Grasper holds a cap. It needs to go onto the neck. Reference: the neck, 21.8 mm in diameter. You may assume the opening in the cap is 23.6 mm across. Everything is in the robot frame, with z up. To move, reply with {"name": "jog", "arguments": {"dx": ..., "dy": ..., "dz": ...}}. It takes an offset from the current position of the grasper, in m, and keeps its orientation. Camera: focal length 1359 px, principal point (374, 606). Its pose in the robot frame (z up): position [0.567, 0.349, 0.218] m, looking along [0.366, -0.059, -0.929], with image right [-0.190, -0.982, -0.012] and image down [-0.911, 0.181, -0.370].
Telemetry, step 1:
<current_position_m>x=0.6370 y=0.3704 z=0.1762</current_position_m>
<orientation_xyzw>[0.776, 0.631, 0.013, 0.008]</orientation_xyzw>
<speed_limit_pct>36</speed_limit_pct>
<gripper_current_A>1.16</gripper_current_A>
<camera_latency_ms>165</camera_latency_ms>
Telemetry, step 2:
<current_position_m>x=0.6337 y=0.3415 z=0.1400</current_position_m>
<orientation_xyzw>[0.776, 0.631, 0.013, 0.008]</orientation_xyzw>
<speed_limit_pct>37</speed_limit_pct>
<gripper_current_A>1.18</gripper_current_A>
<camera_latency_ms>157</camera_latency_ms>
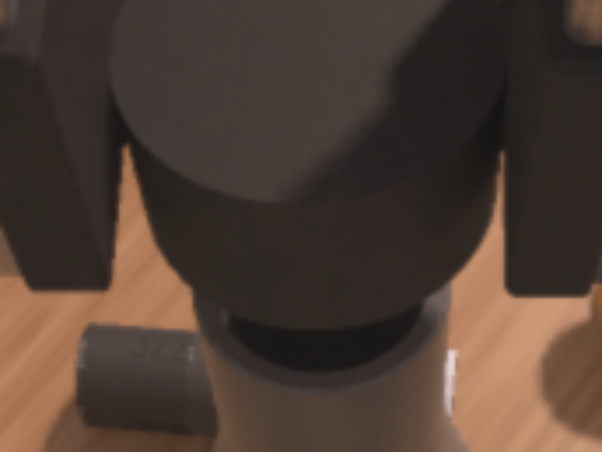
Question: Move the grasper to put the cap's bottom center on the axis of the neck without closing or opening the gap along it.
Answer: {"name": "jog", "arguments": {"dx": -0.0006, "dy": 0.0006, "dz": 0.0000}}

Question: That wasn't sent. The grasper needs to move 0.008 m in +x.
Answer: {"name": "jog", "arguments": {"dx": 0.0080, "dy": 0.0000, "dz": 0.0000}}

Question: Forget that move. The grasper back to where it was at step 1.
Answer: {"name": "jog", "arguments": {"dx": 0.0033, "dy": 0.0289, "dz": 0.0362}}
